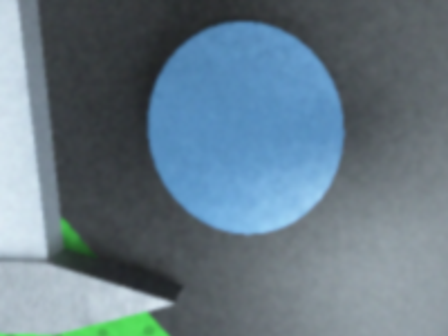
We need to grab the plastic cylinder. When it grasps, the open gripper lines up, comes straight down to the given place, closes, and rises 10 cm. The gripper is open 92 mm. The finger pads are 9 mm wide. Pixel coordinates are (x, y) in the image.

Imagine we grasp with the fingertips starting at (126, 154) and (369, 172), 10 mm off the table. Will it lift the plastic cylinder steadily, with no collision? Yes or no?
Yes
